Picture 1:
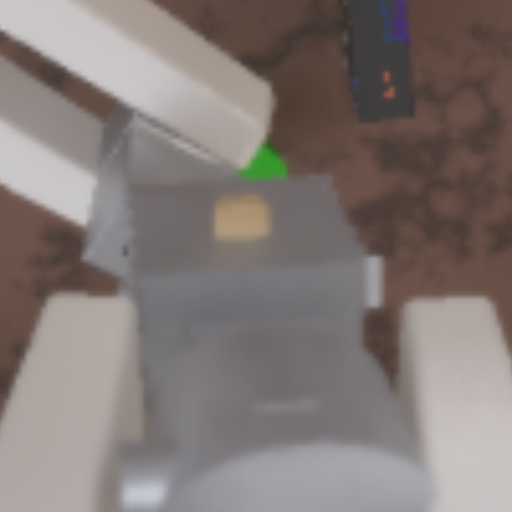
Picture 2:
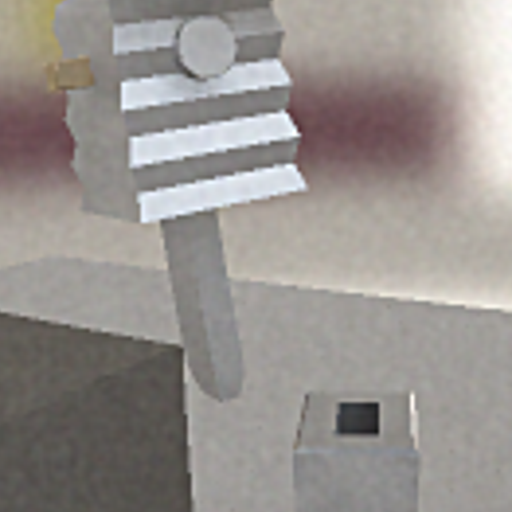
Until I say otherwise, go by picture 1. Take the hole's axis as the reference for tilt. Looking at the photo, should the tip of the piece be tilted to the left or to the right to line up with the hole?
To the right.
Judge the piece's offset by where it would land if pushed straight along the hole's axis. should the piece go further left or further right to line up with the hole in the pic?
further left
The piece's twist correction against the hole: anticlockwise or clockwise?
The twist correction is clockwise.
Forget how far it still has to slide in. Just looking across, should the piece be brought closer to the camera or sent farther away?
farther away
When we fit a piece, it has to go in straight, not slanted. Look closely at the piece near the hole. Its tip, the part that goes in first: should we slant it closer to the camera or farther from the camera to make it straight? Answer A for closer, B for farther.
A
